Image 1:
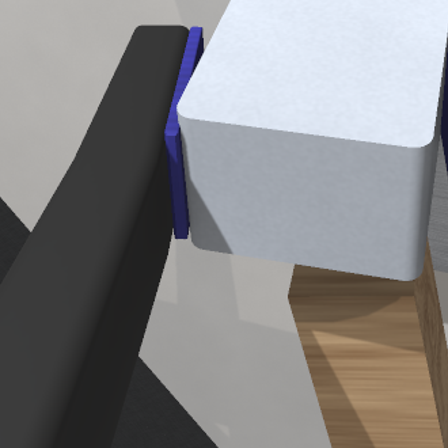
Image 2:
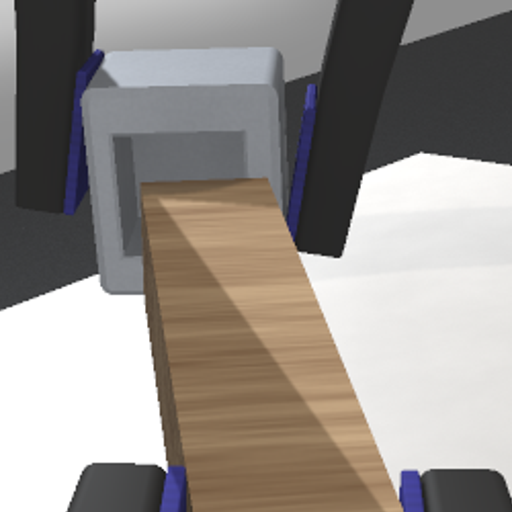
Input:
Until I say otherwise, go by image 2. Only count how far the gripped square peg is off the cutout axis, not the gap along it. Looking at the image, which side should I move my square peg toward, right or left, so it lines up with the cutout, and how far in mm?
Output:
Left, 5 mm
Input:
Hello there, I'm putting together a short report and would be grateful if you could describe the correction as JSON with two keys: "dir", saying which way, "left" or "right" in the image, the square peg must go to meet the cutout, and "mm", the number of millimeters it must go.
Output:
{"dir": "left", "mm": 5}
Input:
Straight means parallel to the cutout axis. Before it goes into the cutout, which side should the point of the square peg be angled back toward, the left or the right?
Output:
It should be angled back toward the right.
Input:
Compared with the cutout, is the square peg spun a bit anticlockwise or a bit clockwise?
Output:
clockwise
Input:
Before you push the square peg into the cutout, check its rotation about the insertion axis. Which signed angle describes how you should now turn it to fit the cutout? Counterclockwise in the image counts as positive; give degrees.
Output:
+3°
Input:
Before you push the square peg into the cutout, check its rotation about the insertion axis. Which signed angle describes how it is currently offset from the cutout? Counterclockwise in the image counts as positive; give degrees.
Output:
-3°
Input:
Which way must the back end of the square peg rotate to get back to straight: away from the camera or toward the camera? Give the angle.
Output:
Away from the camera, 3°
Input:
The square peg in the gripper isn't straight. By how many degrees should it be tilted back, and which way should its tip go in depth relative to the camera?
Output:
3°, tip toward the camera
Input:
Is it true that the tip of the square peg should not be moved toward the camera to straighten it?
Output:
No
